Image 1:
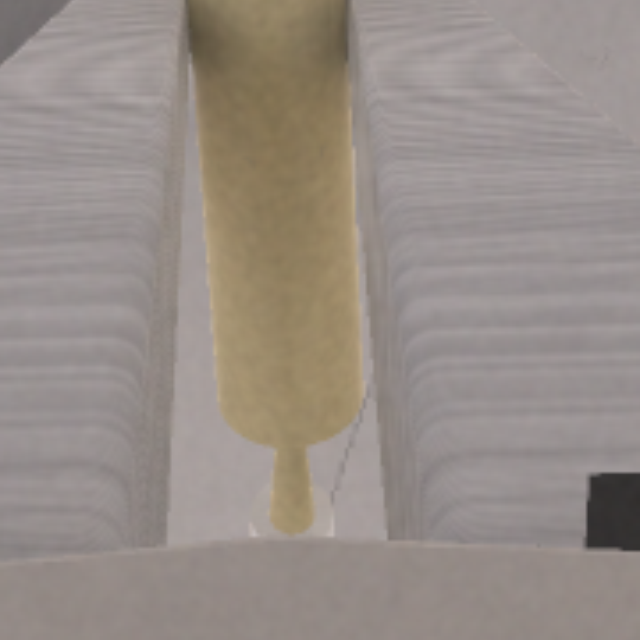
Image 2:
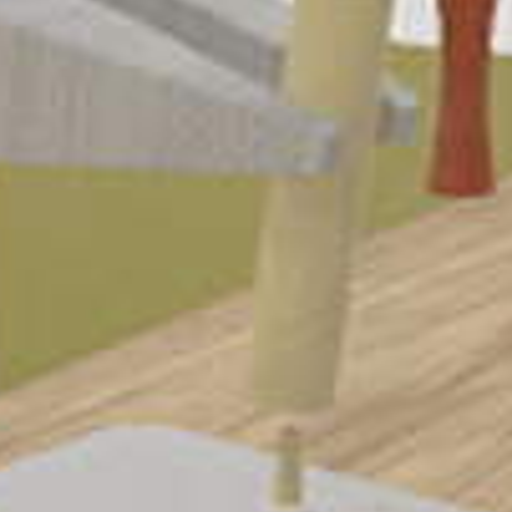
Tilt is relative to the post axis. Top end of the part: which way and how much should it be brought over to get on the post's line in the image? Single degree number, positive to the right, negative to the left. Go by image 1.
2°
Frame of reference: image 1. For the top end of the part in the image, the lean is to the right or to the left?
left
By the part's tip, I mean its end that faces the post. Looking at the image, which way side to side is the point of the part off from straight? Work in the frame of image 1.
Right
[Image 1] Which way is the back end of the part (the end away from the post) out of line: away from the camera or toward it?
Away from the camera
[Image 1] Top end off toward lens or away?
away
